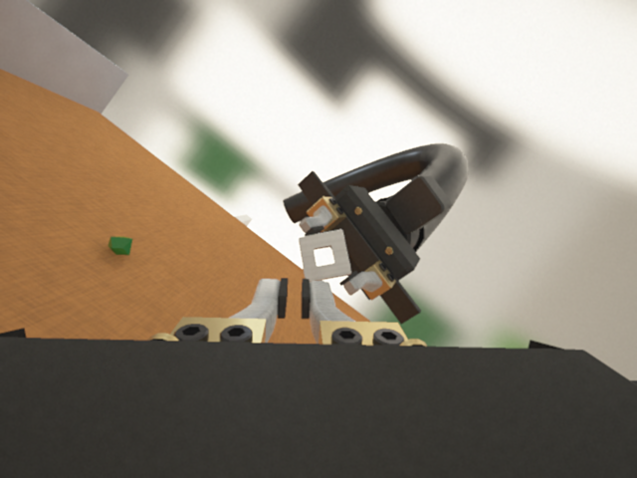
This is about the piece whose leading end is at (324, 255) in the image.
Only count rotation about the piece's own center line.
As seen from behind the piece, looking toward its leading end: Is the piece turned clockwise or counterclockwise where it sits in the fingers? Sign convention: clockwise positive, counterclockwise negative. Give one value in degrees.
-25
